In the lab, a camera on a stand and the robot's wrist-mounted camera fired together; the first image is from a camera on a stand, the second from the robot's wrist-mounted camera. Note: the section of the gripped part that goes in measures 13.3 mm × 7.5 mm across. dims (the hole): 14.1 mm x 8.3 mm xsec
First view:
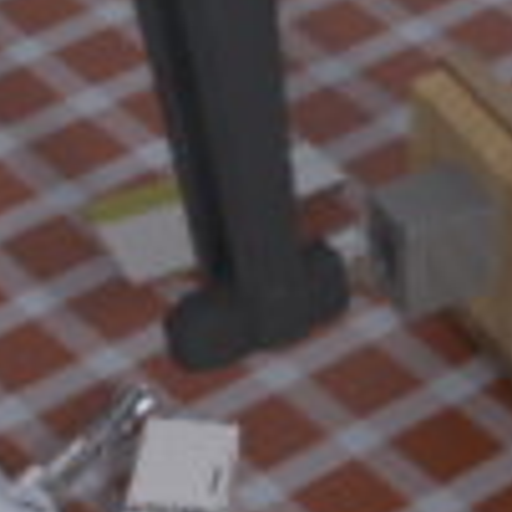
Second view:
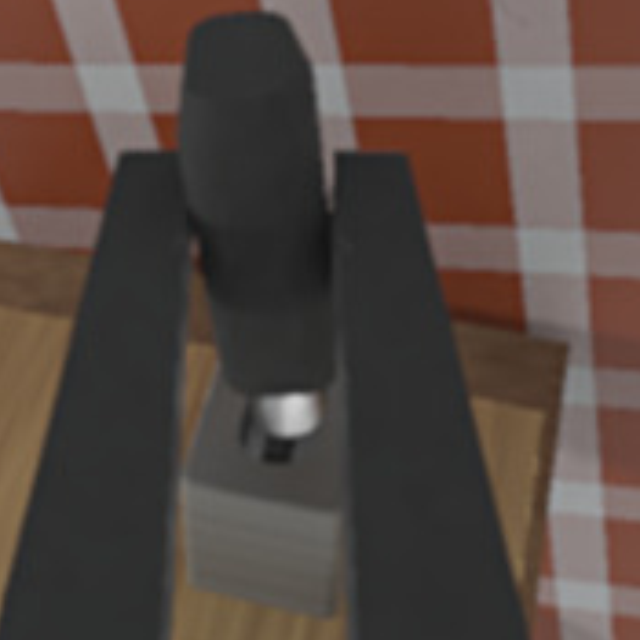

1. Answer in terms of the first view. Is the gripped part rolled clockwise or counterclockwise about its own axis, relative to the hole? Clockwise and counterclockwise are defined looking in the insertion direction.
Counterclockwise

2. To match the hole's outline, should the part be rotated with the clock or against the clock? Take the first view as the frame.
with

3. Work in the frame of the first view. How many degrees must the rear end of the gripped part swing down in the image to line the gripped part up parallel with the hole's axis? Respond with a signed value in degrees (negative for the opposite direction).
-4

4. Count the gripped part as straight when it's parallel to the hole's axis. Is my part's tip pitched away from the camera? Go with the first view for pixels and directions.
Yes.

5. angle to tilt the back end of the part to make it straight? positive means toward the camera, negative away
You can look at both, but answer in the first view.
-4°

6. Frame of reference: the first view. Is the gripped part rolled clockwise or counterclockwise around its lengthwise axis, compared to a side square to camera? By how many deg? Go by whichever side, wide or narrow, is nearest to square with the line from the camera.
Can't tell exactly from this view: probably between 59 degrees clockwise and 22 degrees clockwise. A closer look or another angle would help.

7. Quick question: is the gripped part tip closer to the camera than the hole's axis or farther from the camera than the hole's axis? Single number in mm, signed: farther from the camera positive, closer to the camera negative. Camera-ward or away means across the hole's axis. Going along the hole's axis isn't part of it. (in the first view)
0.1

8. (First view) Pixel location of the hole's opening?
(386, 256)

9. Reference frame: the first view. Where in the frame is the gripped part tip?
(363, 260)

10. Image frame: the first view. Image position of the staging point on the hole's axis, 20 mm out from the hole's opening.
(301, 285)

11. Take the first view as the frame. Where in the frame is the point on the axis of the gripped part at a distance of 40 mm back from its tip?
(201, 332)

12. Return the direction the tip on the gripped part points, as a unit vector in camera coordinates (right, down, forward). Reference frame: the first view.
[0.83, -0.40, 0.40]

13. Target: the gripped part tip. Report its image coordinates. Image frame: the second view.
(288, 386)

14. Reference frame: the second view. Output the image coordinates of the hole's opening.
(283, 410)

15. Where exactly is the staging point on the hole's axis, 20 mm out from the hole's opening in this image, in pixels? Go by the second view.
(284, 292)

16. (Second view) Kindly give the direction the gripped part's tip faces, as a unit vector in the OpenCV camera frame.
[0.16, 0.73, 0.66]

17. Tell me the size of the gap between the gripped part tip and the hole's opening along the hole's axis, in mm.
5.2 mm

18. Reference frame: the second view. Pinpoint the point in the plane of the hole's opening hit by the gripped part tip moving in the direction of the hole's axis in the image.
(287, 415)

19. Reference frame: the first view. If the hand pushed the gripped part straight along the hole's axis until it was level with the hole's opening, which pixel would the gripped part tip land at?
(384, 253)
